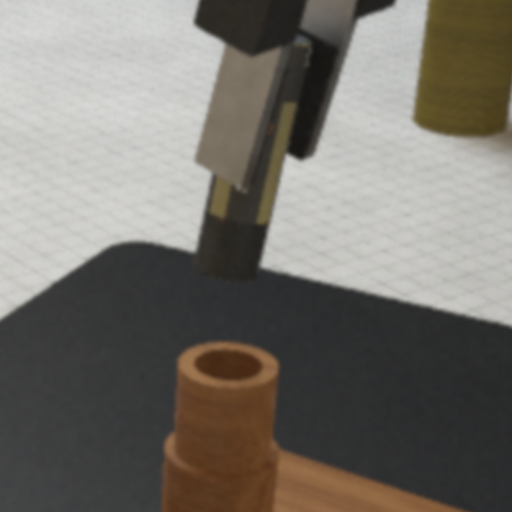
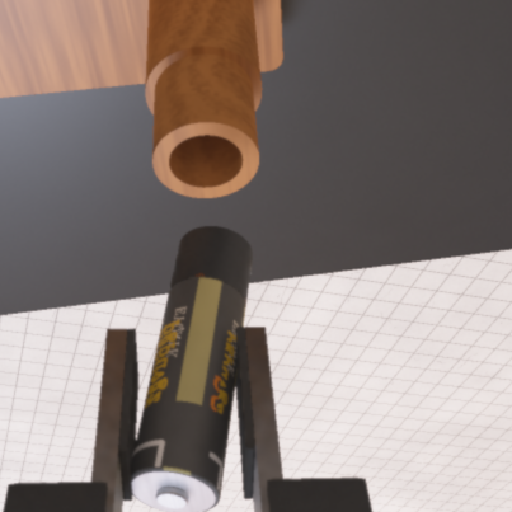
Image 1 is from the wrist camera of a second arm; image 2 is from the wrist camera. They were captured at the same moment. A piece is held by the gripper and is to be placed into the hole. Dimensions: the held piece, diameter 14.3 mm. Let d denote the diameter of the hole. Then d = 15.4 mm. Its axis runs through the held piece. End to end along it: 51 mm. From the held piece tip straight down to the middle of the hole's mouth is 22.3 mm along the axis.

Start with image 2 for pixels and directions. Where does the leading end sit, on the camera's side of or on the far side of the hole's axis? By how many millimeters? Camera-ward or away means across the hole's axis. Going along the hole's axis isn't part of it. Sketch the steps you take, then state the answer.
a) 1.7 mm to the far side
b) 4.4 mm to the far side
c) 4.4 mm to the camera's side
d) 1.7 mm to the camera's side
Image 2: leading end at (215, 250), hole at (205, 162)
Image 1: leading end at (225, 271), hole at (228, 364)
Let g be the gap along the axis, d the offset away from image 2's camera, and s the offset to the right in image 2
s ≈ 1.4 mm
In image 2 it looks 17.0 mm out along the axis: 0.71 g + 0.71 d = 17.0
In image 1 it looks -2.2 mm across the axis (right is positive): -0.84 d - 0.54 s = -2.2
Solving: g = 22.2 mm, d = 1.7 mm
So: a
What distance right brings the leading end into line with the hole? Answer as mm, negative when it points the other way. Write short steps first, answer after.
Leading end at (215, 250), hole at (205, 162)
Gap along the axis ≈ 22.3 mm
Pushed straight in, it lands at (212, 167)
Its miss has a component of 6.6 px right
Scale that way ≈ 4.82 px/mm
Offset = 6.6 / 4.82 = 1.4 mm
So: -1.4
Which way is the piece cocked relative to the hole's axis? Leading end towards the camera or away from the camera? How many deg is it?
Away, 4 degrees
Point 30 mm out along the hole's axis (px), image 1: (237, 237)
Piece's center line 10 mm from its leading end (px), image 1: (234, 226)
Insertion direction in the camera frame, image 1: [0.00, 0.85, 0.52]
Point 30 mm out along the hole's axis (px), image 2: (209, 277)
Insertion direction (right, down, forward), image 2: [-0.01, -0.76, 0.65]
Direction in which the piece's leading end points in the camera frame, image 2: [0.15, -0.71, 0.69]
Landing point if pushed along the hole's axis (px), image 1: (218, 364)
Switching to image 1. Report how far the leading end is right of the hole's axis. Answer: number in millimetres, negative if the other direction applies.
-2.2
